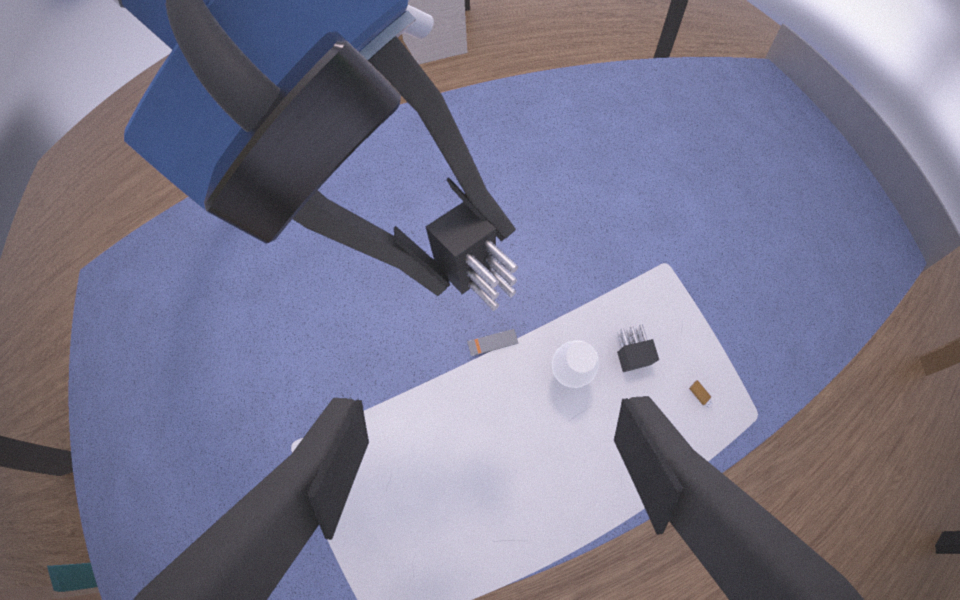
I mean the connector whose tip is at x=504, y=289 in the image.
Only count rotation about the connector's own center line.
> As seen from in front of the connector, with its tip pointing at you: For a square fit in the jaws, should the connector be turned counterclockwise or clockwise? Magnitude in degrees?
Counterclockwise, 27 degrees
